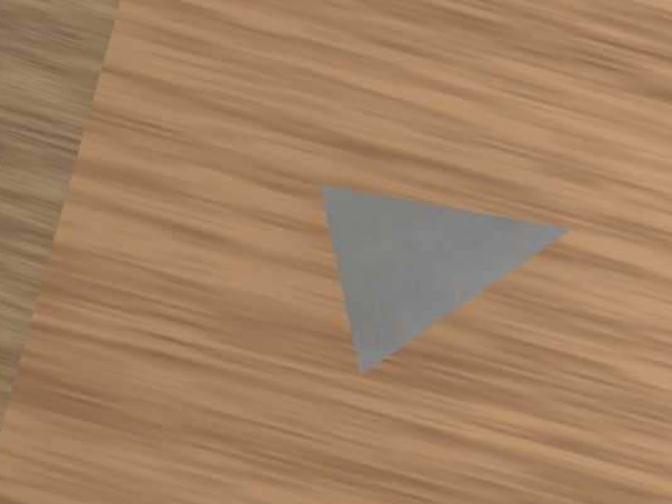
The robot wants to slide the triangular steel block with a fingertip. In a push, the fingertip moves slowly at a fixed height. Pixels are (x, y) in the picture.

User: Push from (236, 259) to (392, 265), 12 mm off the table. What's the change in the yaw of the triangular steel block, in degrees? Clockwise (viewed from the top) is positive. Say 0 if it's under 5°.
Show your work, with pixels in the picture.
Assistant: In the picture, it goes mostly right.
The center of mass is at (419, 263).
The push's line passes through the center of mass.
Pushing right, through the center of mass, slides it with almost no turn.
Answer: 0
